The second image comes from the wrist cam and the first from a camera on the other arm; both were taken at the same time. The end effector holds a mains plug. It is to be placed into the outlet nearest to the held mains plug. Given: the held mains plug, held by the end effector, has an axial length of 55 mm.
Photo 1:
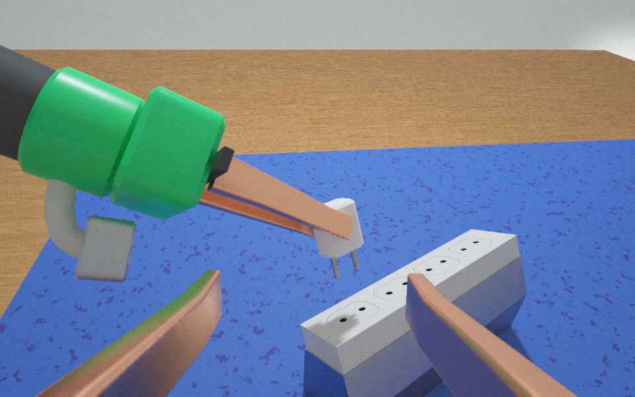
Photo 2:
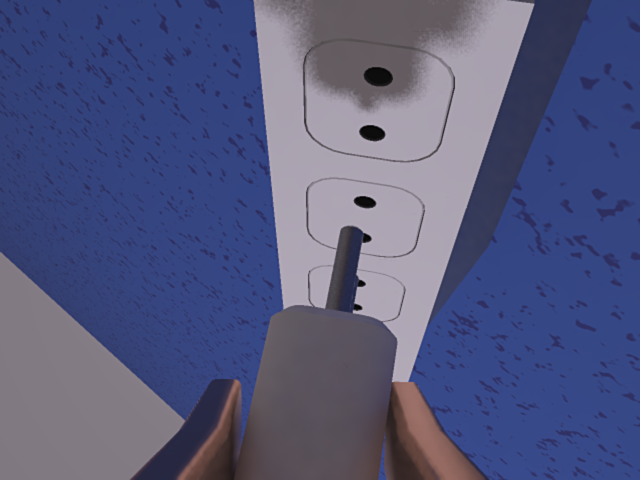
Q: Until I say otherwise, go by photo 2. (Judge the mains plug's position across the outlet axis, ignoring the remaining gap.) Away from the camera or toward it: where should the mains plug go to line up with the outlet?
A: Toward it
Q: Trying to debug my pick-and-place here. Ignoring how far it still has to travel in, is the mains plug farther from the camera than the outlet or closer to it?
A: Farther
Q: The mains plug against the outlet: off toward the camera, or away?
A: away
